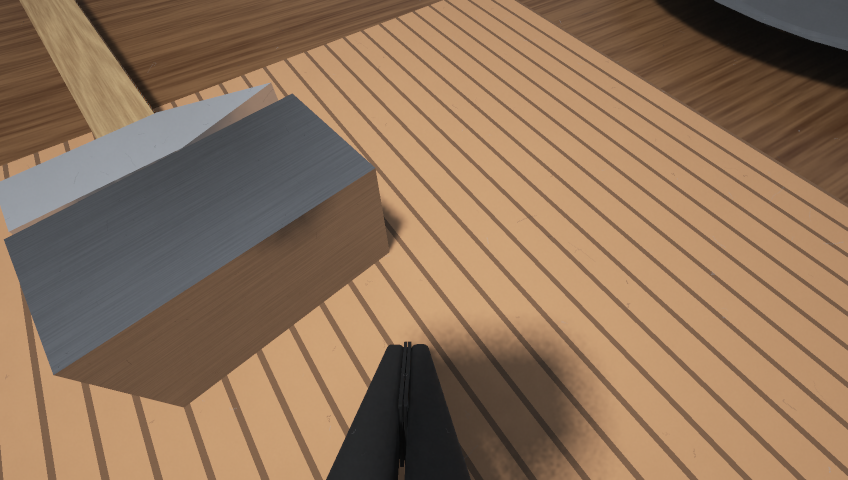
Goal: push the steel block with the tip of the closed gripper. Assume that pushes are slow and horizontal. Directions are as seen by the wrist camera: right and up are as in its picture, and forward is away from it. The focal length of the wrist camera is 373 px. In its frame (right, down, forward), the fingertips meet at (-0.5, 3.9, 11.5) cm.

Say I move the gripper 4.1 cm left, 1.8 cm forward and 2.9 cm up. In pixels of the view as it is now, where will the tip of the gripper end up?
(296, 268)

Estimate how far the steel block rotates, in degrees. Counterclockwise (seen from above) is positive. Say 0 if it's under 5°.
17

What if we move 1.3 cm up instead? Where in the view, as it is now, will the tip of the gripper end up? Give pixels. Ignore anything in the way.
(408, 324)

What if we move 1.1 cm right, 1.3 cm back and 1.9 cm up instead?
(447, 315)

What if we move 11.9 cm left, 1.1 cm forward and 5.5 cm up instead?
(61, 193)
